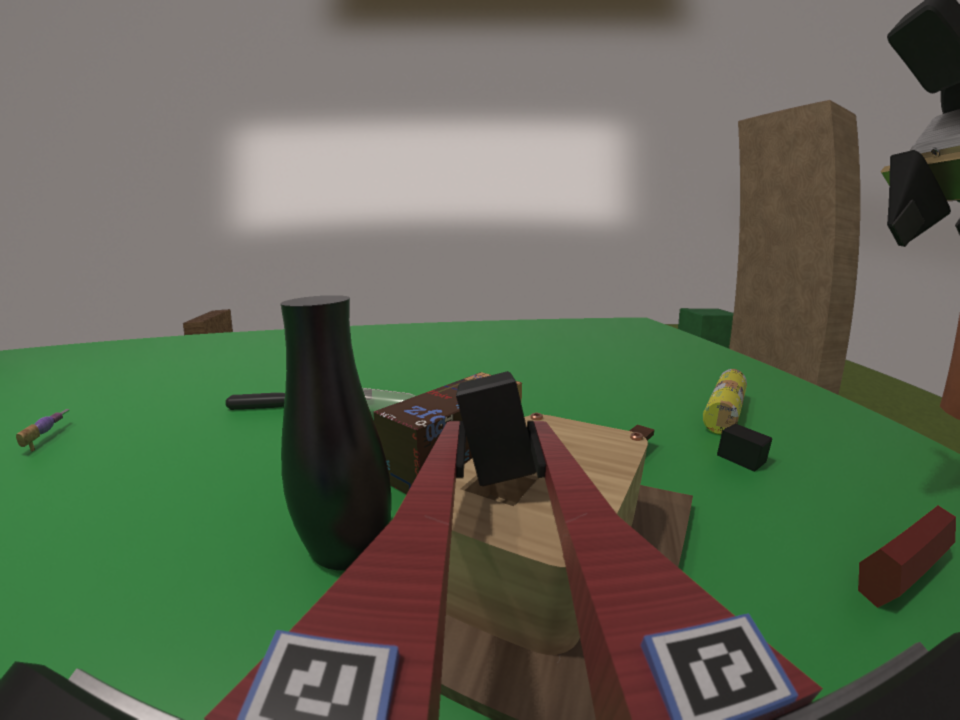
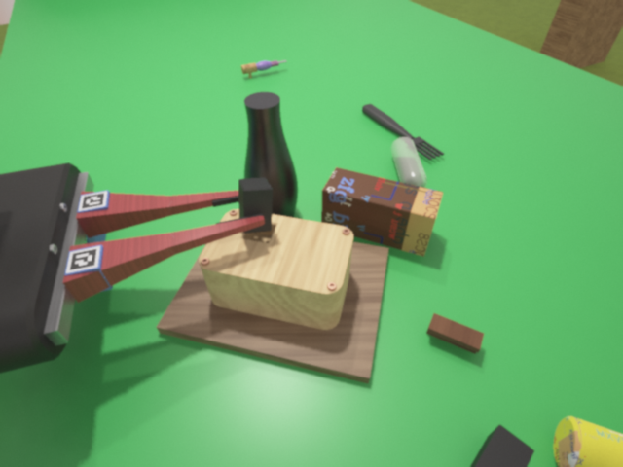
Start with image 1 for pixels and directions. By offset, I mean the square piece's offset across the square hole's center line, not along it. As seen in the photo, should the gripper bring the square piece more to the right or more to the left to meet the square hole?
It should bring it more to the left.

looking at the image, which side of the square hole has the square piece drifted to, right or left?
right

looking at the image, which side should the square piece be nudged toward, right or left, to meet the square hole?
left

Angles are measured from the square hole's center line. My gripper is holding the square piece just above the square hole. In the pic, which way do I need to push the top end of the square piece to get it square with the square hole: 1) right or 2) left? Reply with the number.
1

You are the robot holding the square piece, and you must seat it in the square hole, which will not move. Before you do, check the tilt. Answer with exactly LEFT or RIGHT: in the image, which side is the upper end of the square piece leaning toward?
LEFT

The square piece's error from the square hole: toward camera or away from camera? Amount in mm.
Toward camera, 2.8 mm.

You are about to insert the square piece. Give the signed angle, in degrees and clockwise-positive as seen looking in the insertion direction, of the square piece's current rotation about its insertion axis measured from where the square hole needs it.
-33°

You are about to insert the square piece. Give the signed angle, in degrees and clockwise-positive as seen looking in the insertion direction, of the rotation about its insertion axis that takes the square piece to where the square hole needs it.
+33°

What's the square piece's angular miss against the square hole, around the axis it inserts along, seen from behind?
33 degrees counterclockwise

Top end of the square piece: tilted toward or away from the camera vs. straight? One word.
away

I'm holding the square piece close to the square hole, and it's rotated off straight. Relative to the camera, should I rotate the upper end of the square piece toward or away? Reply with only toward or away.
toward

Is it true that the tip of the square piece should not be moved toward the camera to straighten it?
Yes
